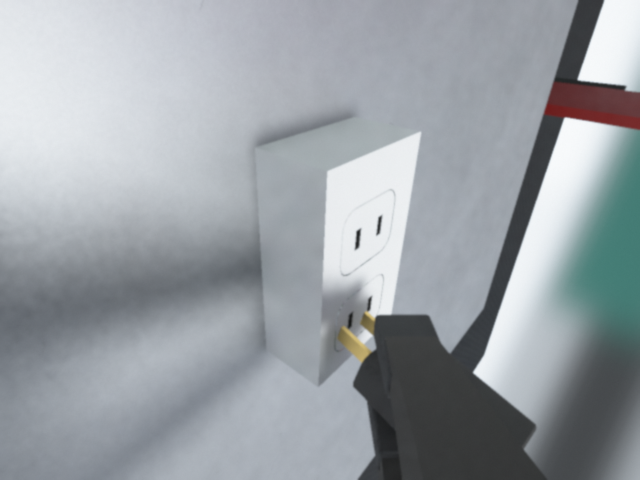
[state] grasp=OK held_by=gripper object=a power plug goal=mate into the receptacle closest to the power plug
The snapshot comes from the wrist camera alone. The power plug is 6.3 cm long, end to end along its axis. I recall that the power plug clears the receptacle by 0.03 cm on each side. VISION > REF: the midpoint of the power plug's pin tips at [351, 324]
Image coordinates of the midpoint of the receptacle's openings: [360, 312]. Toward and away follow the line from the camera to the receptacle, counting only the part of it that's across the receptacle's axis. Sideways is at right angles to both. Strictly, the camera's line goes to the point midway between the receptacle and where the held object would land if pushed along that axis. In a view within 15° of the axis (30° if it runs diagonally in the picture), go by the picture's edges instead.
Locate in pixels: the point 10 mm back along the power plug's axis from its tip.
[371, 342]

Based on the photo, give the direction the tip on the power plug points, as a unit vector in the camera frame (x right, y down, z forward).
[-0.66, -0.56, 0.50]

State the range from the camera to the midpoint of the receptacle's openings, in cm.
15.5 cm

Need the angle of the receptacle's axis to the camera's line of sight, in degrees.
67

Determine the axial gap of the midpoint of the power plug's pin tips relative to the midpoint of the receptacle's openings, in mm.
1.4

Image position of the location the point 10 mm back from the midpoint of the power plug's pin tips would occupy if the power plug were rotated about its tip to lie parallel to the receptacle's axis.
[374, 337]

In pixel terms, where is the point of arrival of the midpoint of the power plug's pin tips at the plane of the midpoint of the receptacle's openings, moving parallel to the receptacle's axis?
[348, 322]

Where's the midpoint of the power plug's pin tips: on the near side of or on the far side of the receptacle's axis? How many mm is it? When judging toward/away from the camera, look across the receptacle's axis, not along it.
5.1 mm to the near side

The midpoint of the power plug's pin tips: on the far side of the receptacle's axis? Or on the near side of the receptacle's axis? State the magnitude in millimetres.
5.1 mm to the near side

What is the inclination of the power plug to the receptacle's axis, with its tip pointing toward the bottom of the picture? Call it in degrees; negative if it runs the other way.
-12

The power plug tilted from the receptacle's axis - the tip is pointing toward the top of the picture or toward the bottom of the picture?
Up

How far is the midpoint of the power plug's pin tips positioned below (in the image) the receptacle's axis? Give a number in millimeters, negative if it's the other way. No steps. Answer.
5.4

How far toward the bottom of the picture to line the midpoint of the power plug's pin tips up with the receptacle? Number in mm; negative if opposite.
-5.4

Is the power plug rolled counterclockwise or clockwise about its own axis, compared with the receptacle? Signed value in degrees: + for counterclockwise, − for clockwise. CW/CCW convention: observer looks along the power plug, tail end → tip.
-3
